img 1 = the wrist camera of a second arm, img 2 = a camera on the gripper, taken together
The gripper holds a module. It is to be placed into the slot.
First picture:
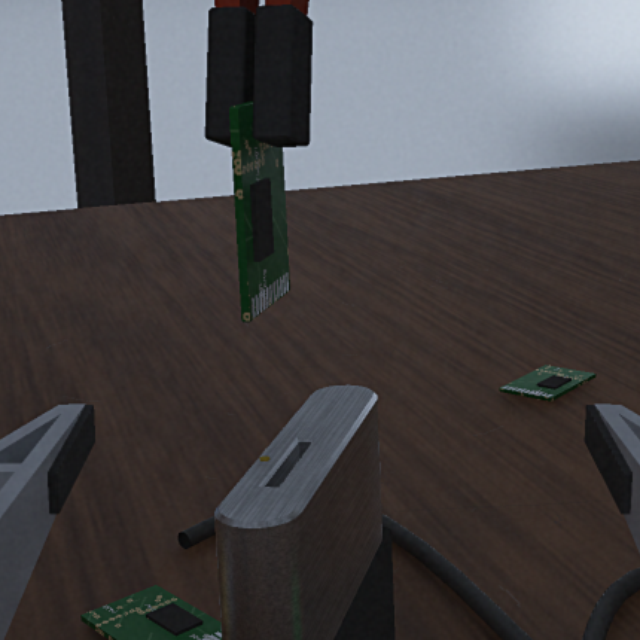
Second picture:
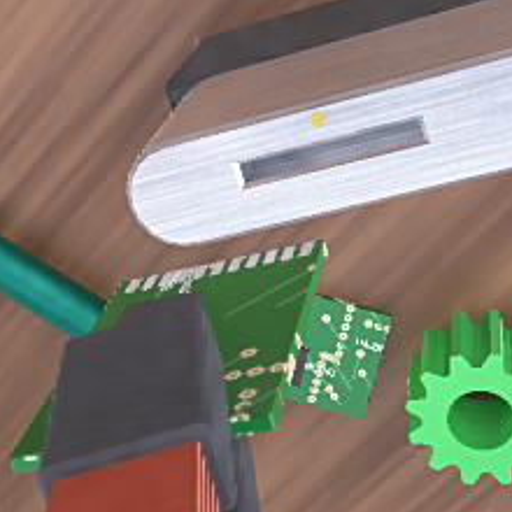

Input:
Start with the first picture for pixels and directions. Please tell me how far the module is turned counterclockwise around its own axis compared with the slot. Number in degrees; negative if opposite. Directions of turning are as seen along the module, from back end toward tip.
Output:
-1
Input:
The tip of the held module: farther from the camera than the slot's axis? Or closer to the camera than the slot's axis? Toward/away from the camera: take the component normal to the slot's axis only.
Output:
Closer
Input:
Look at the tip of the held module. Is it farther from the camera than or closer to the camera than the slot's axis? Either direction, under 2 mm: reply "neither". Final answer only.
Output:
Closer
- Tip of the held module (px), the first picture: x=267, y=306
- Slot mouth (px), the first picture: x=288, y=461
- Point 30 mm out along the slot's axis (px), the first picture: x=281, y=311
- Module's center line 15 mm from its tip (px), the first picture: x=262, y=225
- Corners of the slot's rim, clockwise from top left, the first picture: x=299, y=438, x=312, y=439, x=276, y=485, x=262, y=485
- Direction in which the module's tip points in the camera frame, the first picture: [0.04, 0.98, 0.17]
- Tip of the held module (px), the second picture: x=222, y=267
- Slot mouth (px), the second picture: x=328, y=153
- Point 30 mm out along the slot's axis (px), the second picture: x=299, y=238
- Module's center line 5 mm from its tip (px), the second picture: x=213, y=285
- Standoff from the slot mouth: 33.3 mm
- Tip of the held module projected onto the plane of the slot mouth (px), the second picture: x=268, y=168
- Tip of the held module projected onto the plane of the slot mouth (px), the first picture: x=276, y=477
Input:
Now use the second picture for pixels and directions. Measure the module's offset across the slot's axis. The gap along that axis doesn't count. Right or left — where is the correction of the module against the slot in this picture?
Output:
Right
